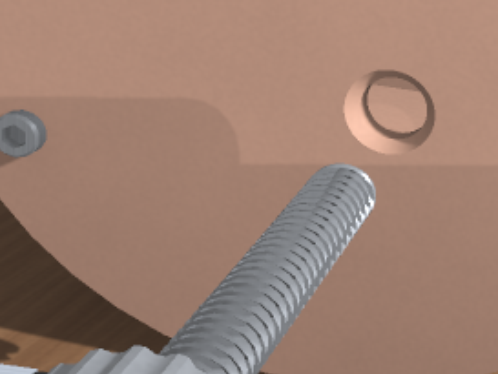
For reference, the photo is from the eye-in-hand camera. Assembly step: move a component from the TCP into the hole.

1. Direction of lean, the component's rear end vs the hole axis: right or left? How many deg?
3° right
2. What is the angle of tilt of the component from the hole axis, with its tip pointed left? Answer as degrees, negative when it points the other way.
3
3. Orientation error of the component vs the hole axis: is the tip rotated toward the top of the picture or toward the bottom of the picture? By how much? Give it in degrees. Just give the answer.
1° up
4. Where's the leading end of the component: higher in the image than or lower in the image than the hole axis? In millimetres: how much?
5.5 mm lower
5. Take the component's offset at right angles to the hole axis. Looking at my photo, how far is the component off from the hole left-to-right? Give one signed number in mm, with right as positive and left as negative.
-1.6 mm
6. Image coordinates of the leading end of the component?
(342, 192)
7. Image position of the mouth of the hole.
(389, 112)
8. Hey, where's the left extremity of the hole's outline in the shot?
(356, 112)
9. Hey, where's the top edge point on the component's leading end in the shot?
(339, 162)
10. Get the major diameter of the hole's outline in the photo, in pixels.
68
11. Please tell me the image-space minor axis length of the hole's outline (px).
61
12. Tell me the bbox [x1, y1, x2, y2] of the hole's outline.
[356, 81, 423, 143]
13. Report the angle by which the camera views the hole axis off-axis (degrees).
28
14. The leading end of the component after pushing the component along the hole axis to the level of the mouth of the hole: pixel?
(381, 153)
